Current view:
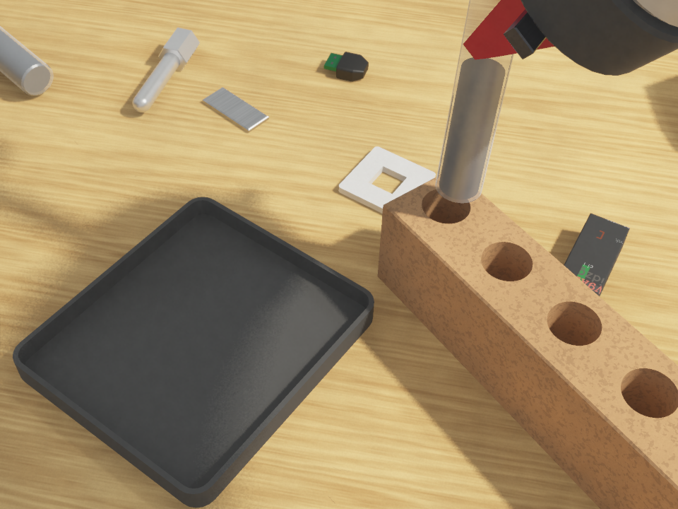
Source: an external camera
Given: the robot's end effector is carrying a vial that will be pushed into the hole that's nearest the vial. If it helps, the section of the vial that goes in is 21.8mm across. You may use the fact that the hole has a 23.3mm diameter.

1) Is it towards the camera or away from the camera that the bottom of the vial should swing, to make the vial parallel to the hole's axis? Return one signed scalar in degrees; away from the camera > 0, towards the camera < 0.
5
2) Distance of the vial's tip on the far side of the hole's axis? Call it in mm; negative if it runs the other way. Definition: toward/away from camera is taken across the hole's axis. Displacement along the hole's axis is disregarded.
0.9
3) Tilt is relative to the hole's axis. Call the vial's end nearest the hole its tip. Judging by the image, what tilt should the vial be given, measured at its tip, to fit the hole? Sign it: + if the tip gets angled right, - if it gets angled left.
2°
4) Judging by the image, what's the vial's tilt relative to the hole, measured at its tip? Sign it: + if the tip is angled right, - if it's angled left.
-2°
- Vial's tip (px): (458, 189)
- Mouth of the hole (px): (446, 205)
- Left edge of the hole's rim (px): (421, 202)
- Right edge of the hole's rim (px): (470, 209)
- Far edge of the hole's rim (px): (449, 188)
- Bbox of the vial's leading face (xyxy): [437, 175, 479, 203]
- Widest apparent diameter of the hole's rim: 49 px
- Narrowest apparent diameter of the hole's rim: 35 px
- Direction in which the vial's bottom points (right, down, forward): [-0.07, 0.71, 0.70]
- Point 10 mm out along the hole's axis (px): (448, 190)
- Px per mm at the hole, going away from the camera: 1.5
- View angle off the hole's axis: 44 degrees
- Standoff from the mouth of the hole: 11.4 mm
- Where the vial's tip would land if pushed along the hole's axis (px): (455, 205)
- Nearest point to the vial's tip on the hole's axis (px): (448, 188)
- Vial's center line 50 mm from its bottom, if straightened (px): (472, 106)
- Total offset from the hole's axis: 4.4 mm
